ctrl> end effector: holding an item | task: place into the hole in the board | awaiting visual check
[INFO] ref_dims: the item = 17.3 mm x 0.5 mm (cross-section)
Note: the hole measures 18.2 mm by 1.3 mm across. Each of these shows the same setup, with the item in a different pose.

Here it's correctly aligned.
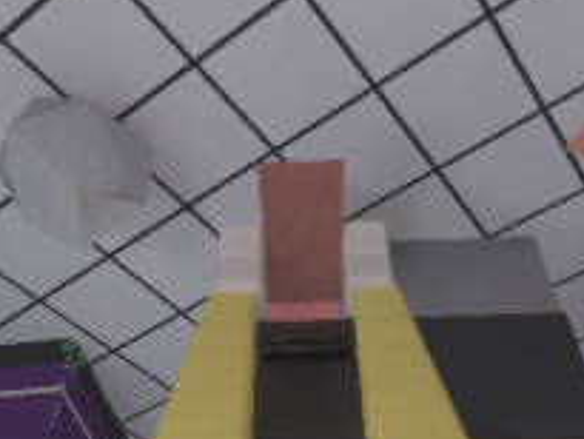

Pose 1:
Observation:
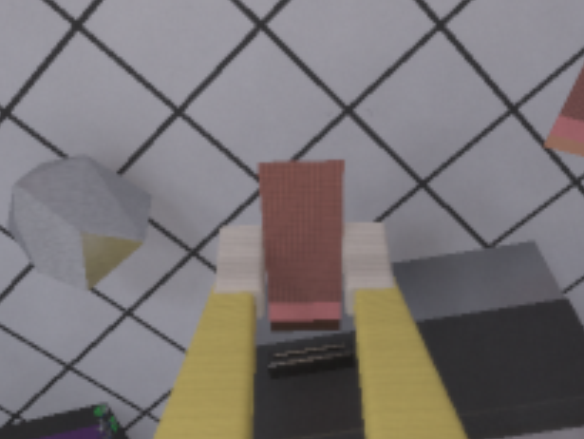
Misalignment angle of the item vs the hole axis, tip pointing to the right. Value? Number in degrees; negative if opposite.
-7
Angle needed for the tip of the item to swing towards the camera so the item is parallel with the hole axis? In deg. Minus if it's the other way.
10
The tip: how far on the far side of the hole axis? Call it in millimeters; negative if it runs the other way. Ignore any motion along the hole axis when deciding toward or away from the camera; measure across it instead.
-2.0
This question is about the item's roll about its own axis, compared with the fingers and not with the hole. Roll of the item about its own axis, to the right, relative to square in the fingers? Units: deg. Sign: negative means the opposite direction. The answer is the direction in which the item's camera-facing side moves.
0
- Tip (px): (305, 330)
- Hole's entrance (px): (309, 351)
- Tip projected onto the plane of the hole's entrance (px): (311, 356)
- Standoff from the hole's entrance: 9.0 mm

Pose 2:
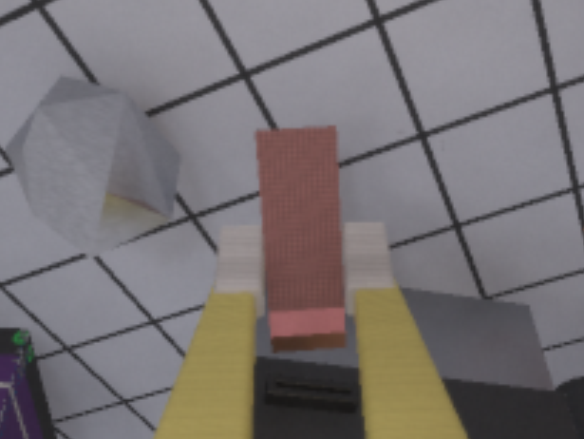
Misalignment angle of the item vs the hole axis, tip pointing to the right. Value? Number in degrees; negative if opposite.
20
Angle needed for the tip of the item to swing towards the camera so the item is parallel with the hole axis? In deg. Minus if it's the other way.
-24
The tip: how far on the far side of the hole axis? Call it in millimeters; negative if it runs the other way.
2.6
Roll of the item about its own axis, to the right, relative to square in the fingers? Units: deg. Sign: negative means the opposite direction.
3
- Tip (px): (309, 350)
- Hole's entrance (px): (314, 387)
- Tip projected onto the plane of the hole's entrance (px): (301, 374)
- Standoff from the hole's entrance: 9.4 mm

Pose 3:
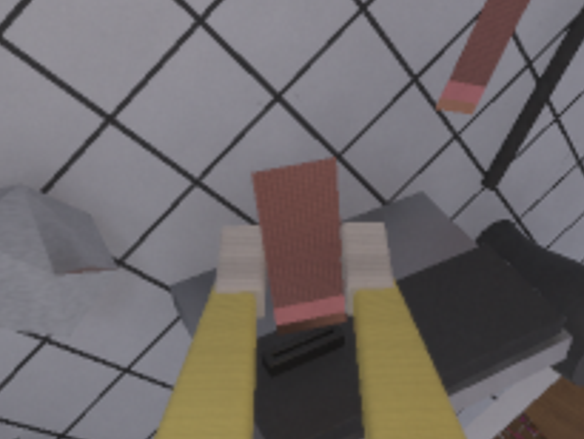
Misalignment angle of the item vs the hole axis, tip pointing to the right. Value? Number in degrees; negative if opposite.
2
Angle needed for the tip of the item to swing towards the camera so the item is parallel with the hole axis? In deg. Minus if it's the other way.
1
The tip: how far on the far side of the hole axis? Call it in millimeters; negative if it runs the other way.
-5.5
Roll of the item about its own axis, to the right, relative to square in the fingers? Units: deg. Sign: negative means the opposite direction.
10
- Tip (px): (311, 327)
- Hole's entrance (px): (303, 342)
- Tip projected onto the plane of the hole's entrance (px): (313, 358)
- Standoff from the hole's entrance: 12.3 mm

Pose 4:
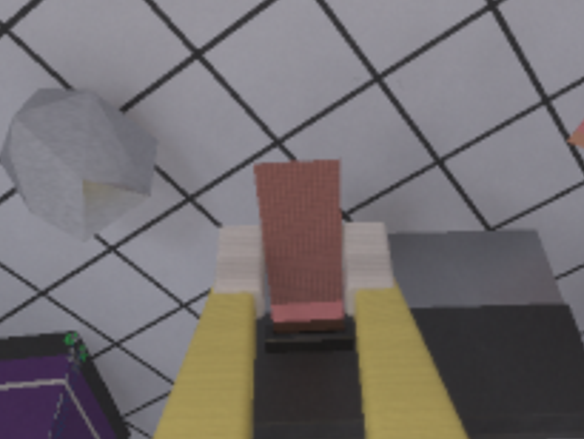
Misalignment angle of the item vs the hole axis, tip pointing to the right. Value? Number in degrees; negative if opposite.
2
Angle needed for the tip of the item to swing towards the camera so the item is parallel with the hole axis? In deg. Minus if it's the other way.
0
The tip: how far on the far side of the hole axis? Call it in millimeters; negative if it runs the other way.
-2.1
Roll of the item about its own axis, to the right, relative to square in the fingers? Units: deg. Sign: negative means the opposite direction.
0
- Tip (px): (309, 330)
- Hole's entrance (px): (309, 330)
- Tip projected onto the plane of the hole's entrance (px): (309, 337)
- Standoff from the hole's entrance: 2.6 mm
